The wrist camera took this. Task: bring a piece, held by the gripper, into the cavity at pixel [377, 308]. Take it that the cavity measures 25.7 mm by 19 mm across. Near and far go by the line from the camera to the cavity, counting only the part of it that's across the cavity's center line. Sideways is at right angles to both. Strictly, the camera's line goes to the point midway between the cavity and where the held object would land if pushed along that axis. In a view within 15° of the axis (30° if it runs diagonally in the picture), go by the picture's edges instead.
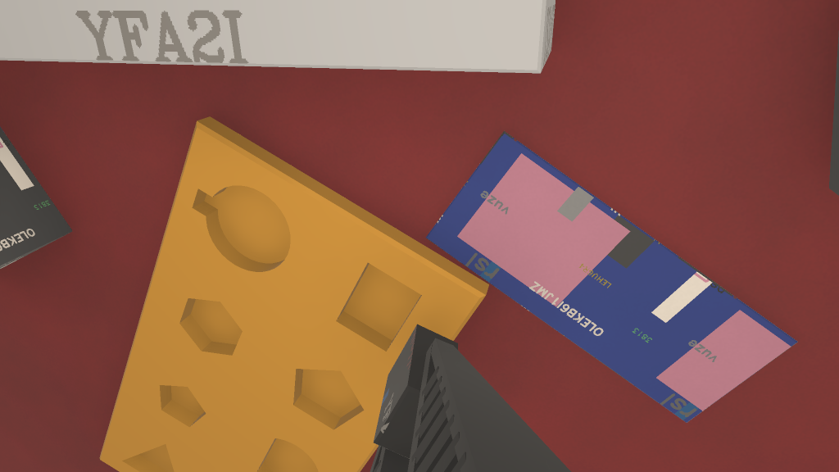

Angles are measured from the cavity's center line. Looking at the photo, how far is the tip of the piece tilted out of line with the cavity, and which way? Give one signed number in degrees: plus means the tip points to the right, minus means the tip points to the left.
-8°

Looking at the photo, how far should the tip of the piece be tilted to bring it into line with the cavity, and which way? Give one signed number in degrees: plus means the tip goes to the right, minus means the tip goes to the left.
8°

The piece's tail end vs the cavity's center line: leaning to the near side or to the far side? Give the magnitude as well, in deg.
Near side, 7°

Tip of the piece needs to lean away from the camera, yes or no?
No

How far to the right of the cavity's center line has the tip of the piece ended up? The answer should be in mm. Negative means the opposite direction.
19

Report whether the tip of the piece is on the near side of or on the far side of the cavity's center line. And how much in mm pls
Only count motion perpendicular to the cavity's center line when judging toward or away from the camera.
Far side, 2 mm

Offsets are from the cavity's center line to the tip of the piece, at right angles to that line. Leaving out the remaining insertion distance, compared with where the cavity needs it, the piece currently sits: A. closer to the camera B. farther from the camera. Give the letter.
B

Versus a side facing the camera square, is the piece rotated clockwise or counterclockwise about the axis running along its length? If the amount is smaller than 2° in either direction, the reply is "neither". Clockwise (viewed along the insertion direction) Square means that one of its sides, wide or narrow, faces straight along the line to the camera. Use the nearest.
Clockwise
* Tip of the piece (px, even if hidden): (422,357)
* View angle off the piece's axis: 34°
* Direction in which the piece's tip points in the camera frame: [0.08, -0.36, 0.93]
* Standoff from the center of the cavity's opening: 8 mm
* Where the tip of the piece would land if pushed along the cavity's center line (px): (429,341)
